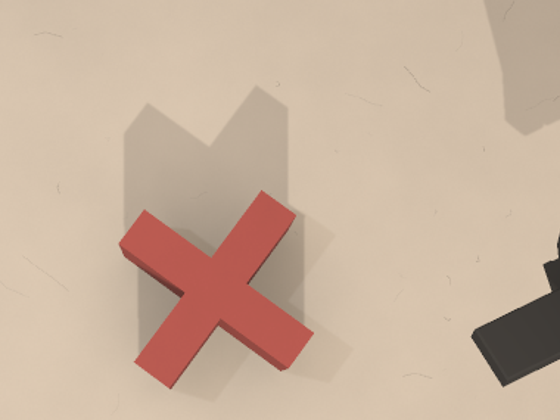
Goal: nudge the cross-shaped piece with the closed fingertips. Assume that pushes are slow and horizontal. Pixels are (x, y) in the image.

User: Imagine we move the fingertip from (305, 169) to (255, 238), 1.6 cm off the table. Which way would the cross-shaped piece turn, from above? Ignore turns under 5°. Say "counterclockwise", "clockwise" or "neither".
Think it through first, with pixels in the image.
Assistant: In the image, it goes mostly down.
The center of mass is at (214, 293).
The push's line passes through the center of mass.
Pushing down, through the center of mass, slides it with almost no turn.
Answer: neither
